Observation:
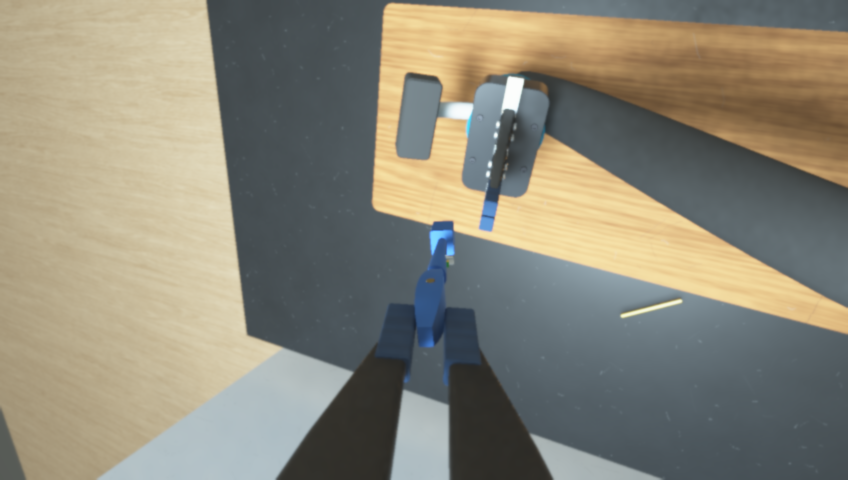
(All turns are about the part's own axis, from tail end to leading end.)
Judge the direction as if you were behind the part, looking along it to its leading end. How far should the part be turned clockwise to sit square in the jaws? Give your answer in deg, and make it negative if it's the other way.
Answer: 7.9
